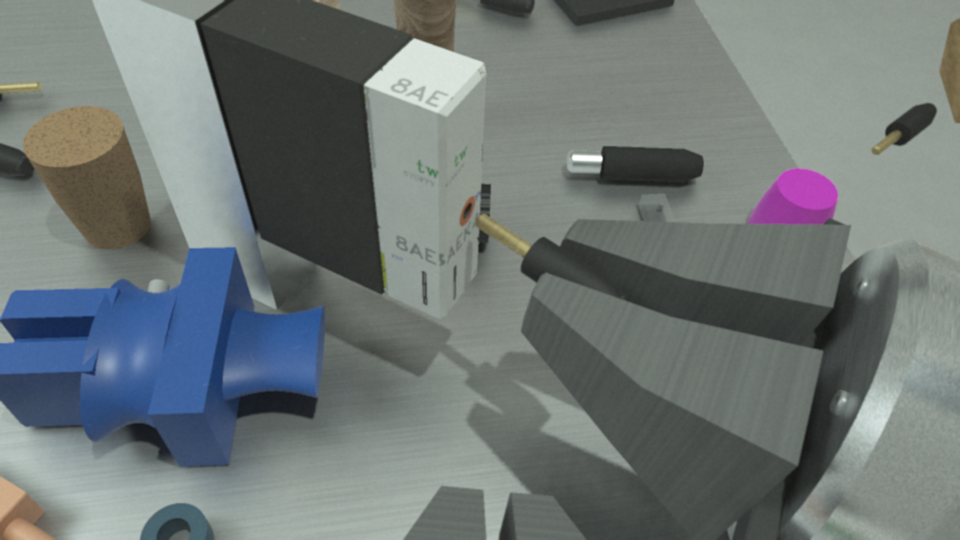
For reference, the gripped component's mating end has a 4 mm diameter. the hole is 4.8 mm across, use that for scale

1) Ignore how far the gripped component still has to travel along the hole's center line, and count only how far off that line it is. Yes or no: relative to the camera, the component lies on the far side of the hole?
Yes
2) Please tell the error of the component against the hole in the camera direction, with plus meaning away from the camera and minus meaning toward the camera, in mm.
+4.0 mm
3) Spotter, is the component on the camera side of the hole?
No
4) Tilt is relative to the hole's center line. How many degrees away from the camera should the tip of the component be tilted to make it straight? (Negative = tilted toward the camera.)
-7°
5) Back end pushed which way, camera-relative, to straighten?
Away from the camera.
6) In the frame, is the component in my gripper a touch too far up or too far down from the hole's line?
down
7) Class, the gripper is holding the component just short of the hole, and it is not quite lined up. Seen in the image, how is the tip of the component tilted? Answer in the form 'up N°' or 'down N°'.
up 10°
